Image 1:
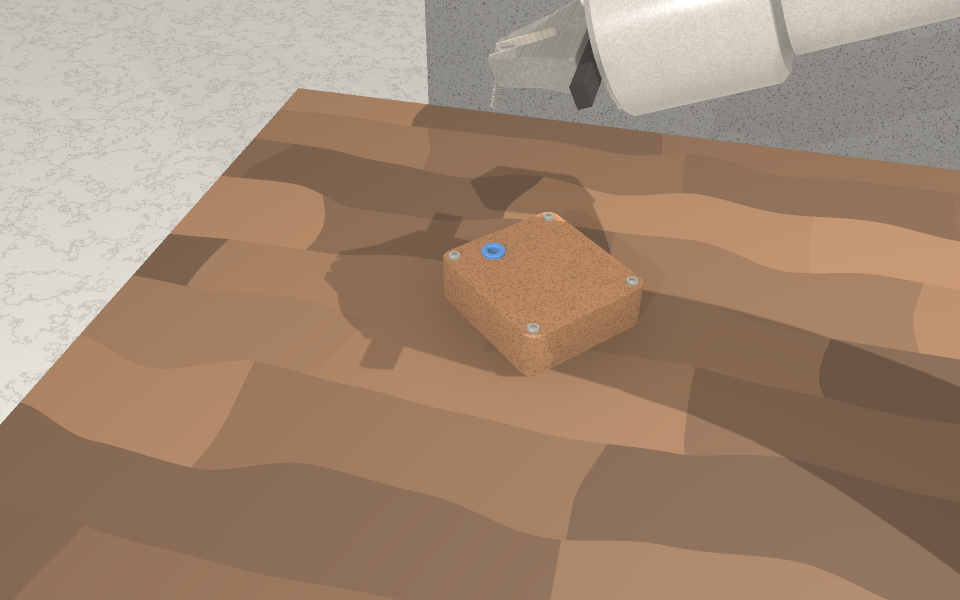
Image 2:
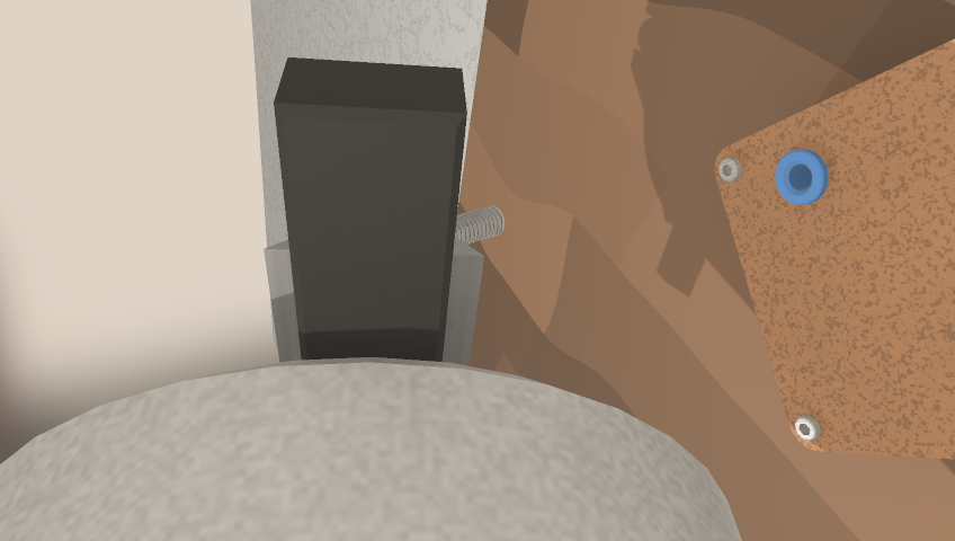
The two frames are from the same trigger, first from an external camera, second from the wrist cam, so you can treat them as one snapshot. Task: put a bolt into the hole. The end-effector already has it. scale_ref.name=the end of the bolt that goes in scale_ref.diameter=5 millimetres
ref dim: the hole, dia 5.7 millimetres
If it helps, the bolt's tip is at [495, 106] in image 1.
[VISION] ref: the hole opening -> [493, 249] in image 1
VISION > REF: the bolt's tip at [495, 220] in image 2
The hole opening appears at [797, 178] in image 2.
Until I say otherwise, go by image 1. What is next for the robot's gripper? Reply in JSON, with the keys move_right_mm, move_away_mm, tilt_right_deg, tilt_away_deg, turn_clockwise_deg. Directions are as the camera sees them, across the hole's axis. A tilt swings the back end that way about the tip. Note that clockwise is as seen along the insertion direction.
{"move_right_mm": 0.4, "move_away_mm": -3.1, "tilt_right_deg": -9, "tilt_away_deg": 0, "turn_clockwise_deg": 0}
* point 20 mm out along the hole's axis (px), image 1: [494, 214]
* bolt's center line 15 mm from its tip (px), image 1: [501, 74]
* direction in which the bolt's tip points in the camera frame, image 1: [-0.17, 0.74, 0.65]
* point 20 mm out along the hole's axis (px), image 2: [729, 191]
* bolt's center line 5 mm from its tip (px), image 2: [471, 227]
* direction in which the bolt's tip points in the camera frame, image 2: [0.79, -0.26, 0.56]
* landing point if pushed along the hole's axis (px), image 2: [799, 163]
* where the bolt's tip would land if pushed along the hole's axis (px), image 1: [492, 245]
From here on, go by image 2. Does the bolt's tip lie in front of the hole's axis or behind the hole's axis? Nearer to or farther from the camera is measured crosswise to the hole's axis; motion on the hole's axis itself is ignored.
in front
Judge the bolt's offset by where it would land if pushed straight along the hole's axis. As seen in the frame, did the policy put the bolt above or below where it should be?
Above
